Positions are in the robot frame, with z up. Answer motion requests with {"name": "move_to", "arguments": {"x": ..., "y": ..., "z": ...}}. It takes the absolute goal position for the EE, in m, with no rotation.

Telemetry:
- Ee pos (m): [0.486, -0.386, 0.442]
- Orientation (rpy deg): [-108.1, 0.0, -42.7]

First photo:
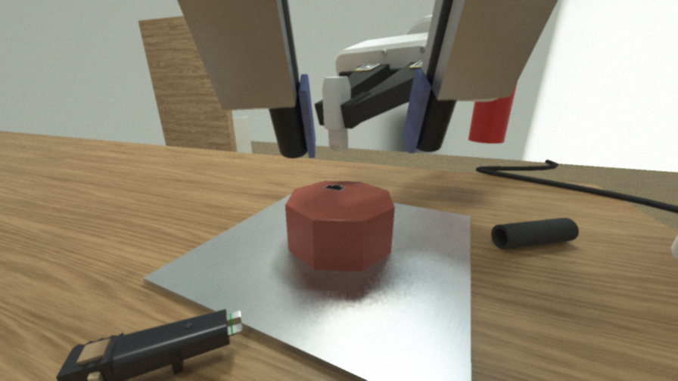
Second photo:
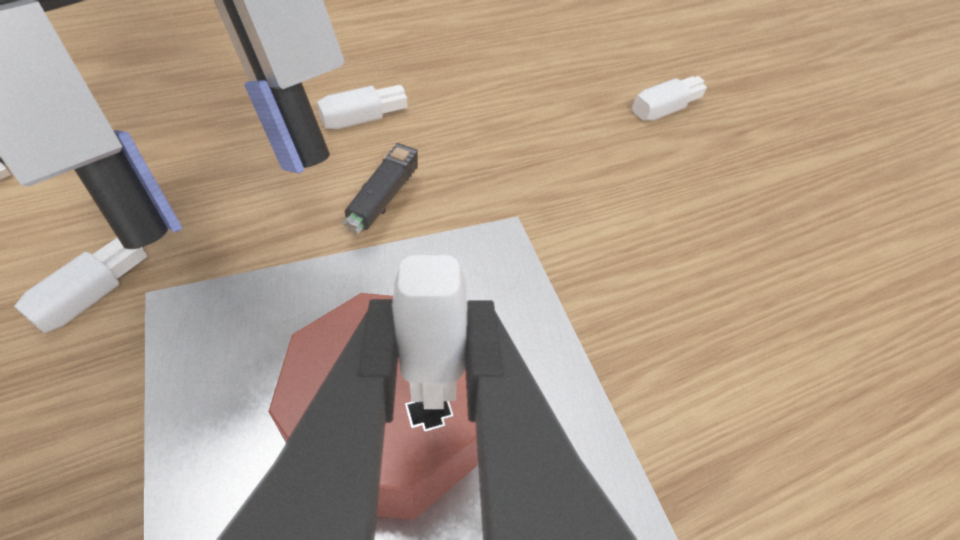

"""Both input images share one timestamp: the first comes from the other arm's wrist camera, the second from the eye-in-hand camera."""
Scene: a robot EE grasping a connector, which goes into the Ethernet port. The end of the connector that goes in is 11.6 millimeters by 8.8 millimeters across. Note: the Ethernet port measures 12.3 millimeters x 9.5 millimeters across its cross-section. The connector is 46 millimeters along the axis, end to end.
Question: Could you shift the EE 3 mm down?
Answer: {"name": "move_to", "arguments": {"x": 0.486, "y": -0.386, "z": 0.439}}
